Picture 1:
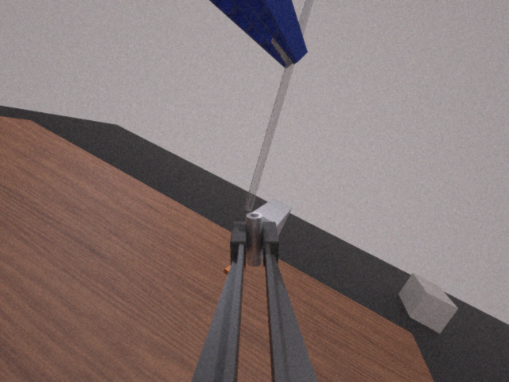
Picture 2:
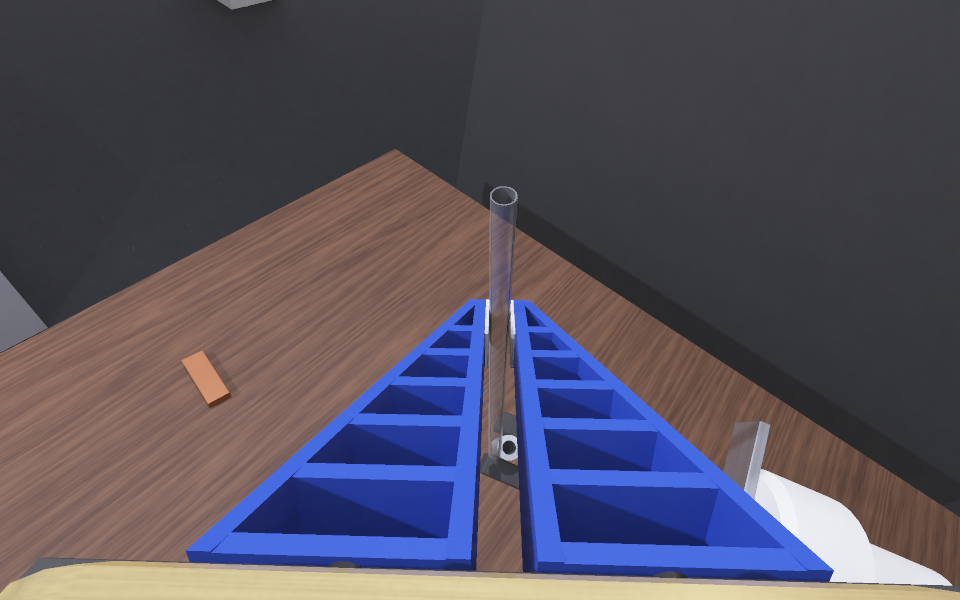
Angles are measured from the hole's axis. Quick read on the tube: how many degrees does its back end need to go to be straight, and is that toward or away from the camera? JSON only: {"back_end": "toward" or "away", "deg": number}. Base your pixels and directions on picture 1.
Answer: {"back_end": "toward", "deg": 11}
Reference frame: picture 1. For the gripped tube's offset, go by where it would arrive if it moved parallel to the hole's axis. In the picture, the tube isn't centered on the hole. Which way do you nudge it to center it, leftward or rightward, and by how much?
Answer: Rightward, 5.0 mm
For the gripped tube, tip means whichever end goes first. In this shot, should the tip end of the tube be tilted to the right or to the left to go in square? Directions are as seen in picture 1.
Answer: It should be tilted to the right.
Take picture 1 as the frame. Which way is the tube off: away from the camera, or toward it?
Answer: away
